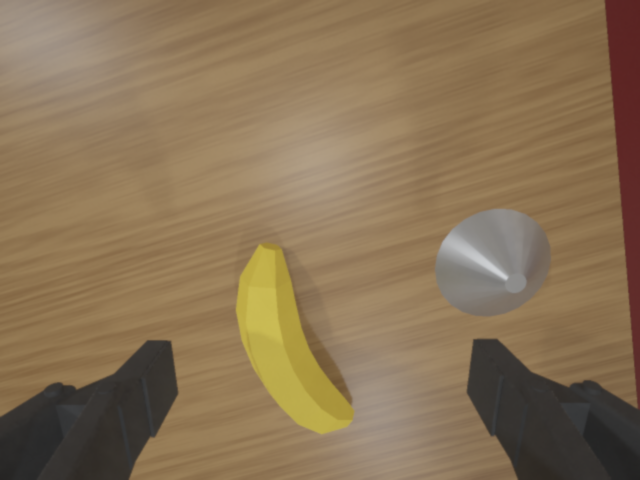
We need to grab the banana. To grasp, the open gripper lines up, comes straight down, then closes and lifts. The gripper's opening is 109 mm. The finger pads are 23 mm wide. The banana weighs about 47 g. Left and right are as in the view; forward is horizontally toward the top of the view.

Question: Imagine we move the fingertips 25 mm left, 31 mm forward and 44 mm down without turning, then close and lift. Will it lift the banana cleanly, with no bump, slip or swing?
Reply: No
